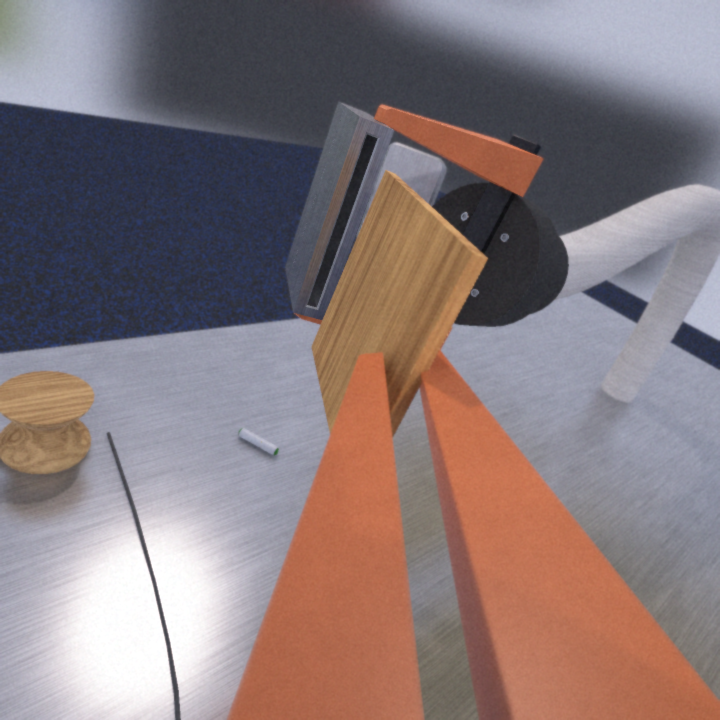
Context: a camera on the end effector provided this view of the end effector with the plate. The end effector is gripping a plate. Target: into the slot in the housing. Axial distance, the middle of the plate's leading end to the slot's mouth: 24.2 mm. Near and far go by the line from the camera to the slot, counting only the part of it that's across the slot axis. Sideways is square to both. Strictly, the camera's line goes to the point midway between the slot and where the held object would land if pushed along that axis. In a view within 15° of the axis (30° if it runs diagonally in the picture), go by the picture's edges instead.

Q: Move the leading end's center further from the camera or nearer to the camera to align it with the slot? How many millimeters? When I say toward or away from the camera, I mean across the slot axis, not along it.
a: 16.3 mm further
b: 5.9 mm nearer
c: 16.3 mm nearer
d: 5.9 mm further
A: b
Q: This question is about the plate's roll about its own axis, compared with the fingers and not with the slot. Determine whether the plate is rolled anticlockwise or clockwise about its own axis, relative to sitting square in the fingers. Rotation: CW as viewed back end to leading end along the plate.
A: Clockwise
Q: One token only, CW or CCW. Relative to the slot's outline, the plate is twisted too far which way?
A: CW
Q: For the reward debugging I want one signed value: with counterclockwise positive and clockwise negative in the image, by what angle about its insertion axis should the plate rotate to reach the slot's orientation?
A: 2.5°
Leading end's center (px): [350, 265]
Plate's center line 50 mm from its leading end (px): [379, 329]
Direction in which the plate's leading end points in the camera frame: [-0.18, -0.49, 0.85]
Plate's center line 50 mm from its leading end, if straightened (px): [379, 329]
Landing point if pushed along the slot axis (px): [340, 244]
